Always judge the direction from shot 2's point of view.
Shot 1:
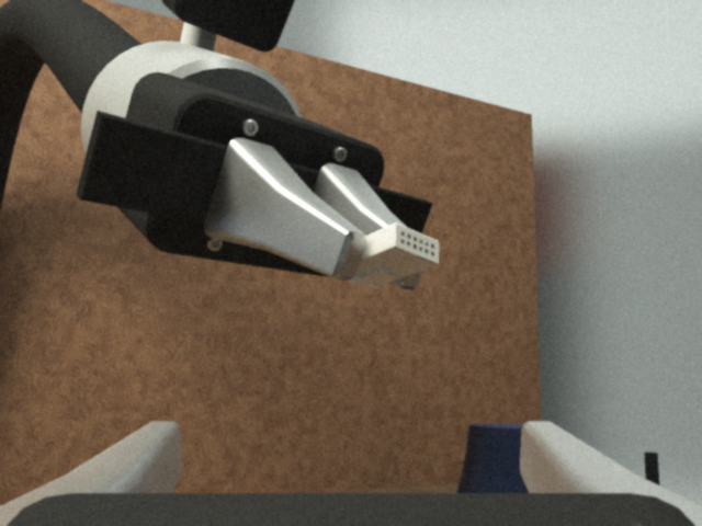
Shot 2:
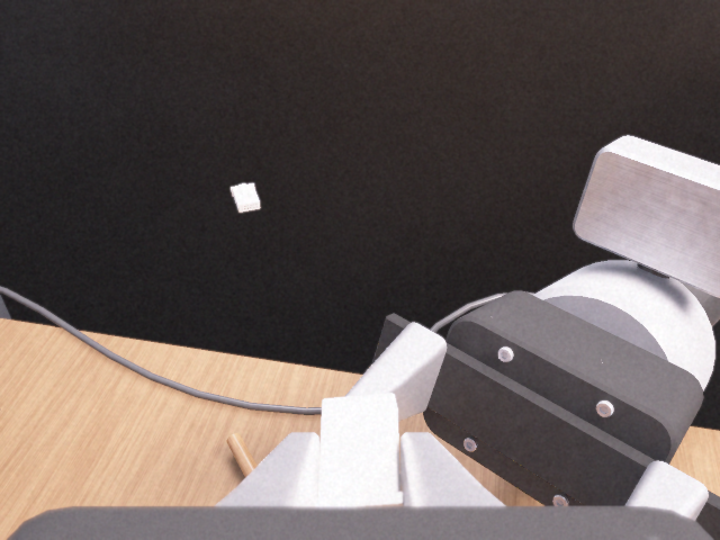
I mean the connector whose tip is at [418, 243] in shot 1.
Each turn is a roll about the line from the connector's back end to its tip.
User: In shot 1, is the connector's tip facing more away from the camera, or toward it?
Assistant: Toward

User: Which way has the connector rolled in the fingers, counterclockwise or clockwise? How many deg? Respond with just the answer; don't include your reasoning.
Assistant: Counterclockwise, 9.1°
